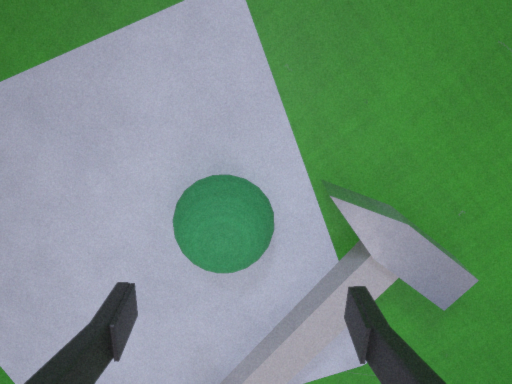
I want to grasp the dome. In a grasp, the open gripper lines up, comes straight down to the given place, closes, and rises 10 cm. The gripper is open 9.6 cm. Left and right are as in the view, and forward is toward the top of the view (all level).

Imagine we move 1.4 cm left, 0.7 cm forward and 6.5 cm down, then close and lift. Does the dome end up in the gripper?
Yes.

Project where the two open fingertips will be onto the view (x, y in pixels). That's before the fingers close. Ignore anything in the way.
[141, 222] and [297, 225]

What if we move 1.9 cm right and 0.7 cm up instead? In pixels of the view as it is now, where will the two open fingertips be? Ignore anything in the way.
[177, 308] and [393, 311]

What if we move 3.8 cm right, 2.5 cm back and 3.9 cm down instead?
[226, 292] and [390, 294]
